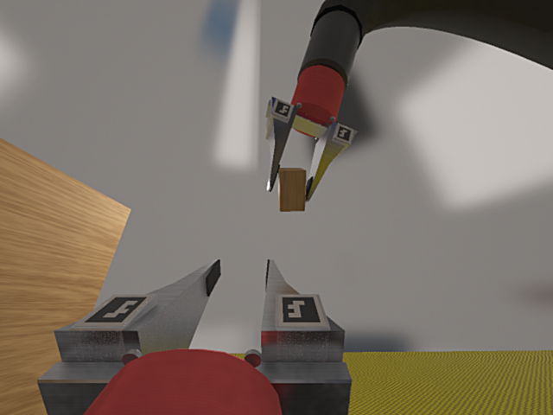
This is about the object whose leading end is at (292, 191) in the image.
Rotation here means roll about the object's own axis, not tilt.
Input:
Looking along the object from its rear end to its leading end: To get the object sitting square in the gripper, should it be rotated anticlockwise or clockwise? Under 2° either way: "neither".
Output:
anticlockwise
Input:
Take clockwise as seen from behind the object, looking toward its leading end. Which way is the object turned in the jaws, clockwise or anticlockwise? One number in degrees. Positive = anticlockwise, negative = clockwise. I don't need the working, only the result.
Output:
-20
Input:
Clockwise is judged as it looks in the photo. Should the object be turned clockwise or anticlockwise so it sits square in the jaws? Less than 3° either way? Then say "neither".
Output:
clockwise
